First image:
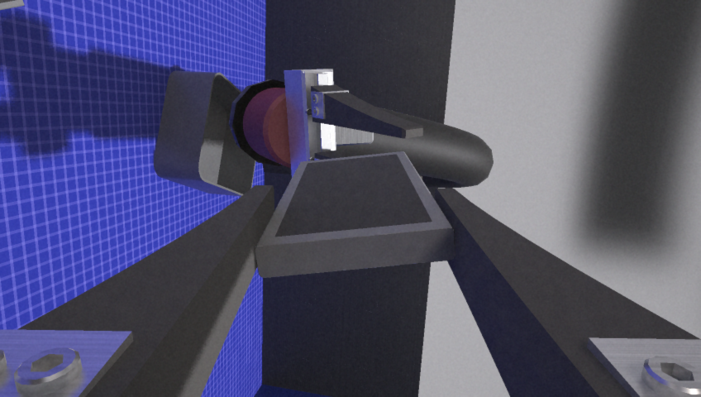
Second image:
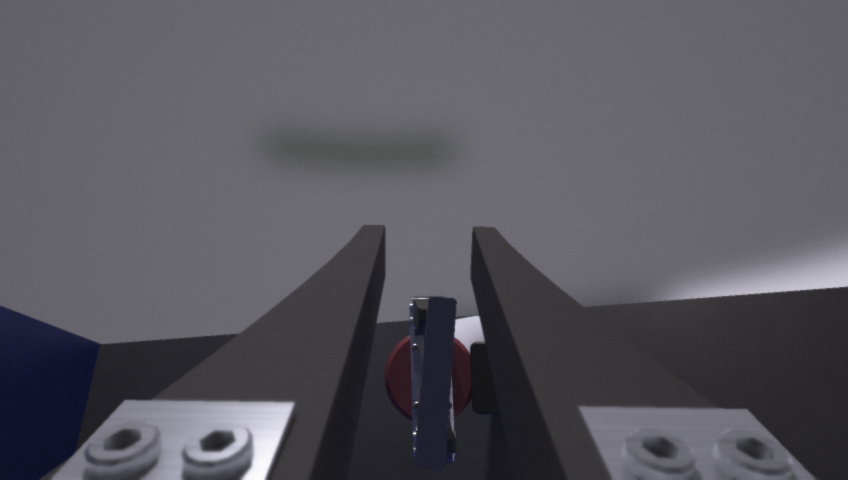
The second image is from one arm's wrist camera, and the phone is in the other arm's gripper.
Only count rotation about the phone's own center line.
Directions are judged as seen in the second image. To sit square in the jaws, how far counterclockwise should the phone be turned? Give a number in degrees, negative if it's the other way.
+7
